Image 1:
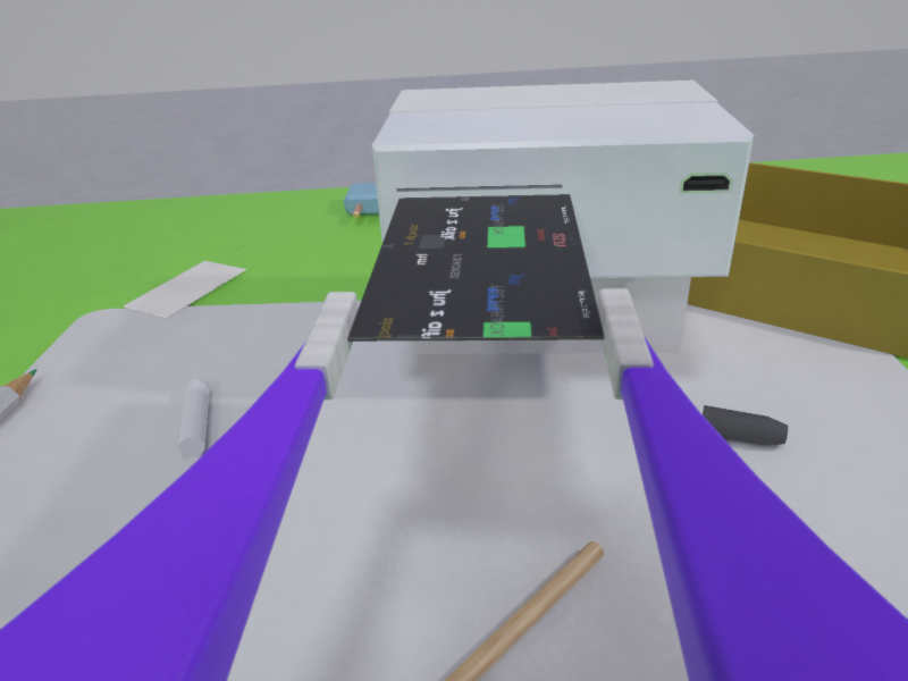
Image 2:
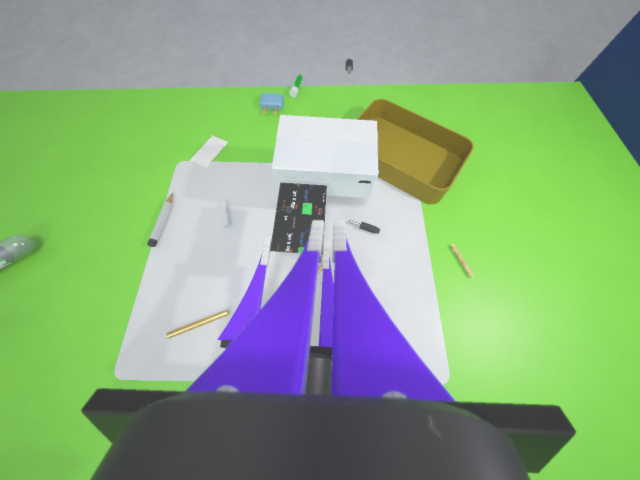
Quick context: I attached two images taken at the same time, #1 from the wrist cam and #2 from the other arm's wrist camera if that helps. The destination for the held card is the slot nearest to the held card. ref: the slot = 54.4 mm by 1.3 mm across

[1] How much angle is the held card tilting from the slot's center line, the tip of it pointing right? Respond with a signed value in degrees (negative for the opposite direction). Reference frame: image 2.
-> 0
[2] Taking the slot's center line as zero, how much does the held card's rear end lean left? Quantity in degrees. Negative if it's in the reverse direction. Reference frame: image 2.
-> 0
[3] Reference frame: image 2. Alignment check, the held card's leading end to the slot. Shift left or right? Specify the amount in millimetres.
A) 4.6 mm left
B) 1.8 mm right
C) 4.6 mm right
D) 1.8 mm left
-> D
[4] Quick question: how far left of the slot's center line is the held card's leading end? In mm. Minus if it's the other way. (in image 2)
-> -1.8
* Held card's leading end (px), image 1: [483, 197]
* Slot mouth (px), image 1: [478, 188]
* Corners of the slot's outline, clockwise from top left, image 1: [399, 188], [559, 184], [559, 188], [399, 191]
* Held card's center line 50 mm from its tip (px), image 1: [479, 265]
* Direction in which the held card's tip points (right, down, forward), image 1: [0.06, -0.52, 0.85]
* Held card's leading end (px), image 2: [303, 184]
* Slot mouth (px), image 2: [302, 177]
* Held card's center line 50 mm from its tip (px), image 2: [299, 222]
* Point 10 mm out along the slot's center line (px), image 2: [301, 184]
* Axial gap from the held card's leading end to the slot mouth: 8.7 mm
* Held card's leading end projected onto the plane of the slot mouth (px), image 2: [304, 177]
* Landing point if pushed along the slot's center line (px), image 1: [484, 187]
